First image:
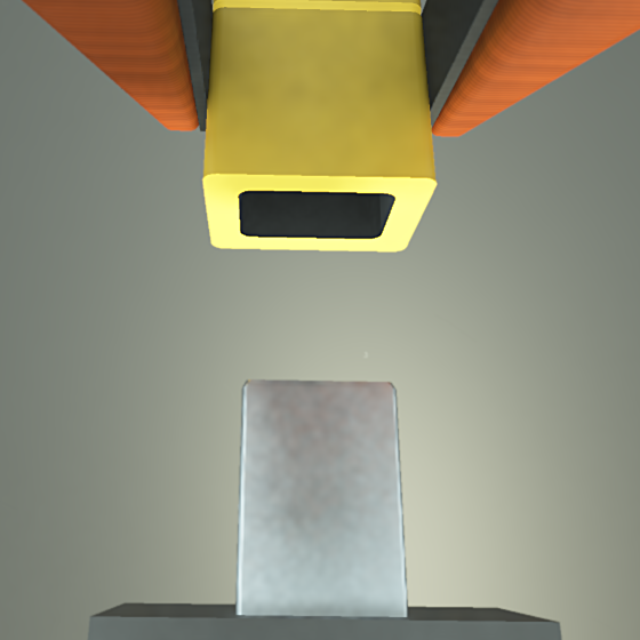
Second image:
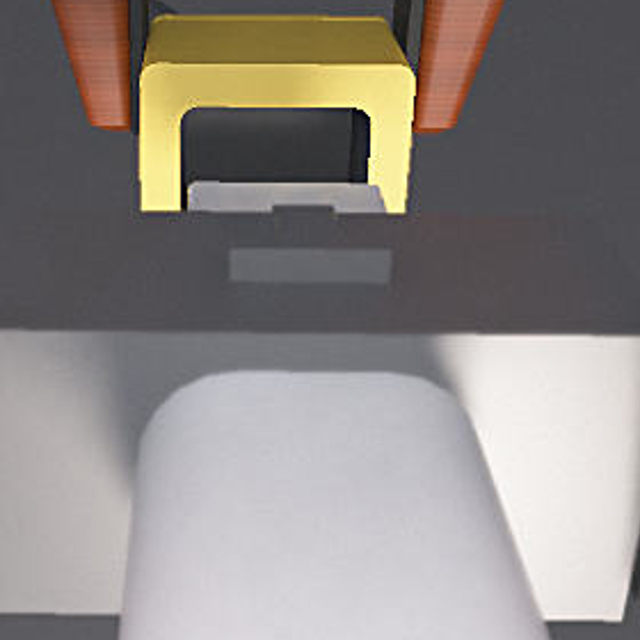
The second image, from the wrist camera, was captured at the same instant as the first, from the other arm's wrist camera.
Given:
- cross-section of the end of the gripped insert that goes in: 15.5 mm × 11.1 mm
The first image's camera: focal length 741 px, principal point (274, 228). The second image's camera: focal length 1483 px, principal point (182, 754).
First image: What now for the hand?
It's lined up and straight, so push it straight in.

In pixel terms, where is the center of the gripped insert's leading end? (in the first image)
(315, 391)

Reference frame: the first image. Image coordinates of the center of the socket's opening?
(313, 216)

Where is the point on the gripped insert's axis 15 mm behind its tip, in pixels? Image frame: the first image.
(317, 543)

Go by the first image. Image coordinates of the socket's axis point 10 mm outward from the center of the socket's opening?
(314, 297)

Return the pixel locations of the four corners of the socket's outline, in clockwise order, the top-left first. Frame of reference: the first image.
(237, 189), (398, 193), (380, 239), (240, 237)

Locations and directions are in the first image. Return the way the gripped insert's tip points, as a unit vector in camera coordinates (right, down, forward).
[0.01, -0.92, 0.40]

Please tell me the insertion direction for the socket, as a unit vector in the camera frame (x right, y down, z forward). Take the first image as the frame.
[0.01, -0.92, 0.40]

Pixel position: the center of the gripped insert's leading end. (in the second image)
(281, 249)

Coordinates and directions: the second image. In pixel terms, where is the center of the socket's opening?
(273, 182)

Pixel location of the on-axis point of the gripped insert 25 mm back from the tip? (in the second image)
(294, 361)

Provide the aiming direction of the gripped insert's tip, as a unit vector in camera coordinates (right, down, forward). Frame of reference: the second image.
[0.02, -0.58, 0.81]

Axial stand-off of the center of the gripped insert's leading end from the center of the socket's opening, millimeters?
20.5 mm

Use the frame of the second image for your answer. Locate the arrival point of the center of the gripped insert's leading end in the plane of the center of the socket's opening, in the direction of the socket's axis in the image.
(273, 182)

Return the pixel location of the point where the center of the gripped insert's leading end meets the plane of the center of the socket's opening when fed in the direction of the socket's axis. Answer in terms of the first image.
(313, 216)
